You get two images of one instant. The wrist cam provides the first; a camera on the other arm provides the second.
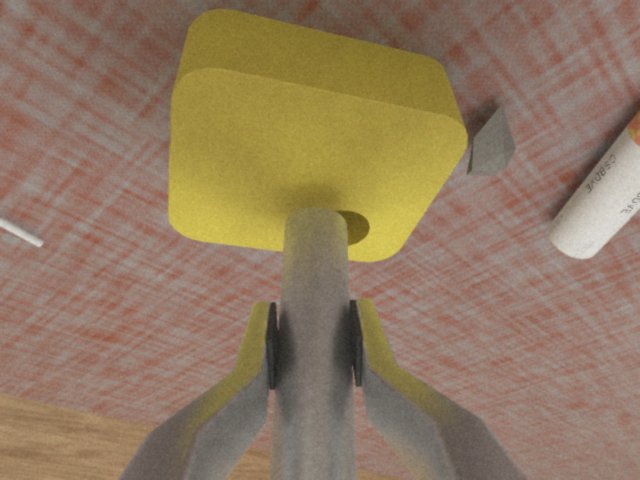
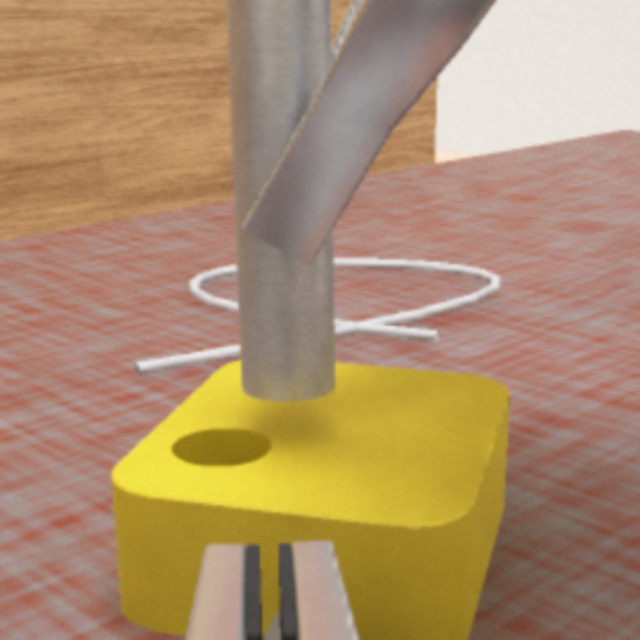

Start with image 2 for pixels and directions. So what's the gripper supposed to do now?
Tilt the grasped rod's rear end 2° to the near side, pivoting on its tip. Shift the grasped rod 13.7 mm left and 7.8 mm to the near side. Then guide it straight in.
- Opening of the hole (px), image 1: (340, 229)
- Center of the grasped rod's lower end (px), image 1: (315, 227)
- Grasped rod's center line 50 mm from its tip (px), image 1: (314, 389)
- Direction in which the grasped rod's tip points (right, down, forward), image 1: [0.00, -0.80, 0.60]
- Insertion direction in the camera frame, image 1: [-0.04, -0.79, 0.61]
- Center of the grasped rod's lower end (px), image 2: (288, 386)
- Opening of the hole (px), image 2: (221, 446)
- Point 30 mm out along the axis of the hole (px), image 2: (216, 300)
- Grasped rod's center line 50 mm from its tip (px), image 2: (281, 134)
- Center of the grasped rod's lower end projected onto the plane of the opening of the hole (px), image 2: (289, 430)
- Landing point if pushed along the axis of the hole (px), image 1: (314, 204)
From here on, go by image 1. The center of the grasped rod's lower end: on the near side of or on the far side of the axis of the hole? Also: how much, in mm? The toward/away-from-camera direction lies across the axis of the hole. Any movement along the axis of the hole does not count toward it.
Near side, 13.6 mm
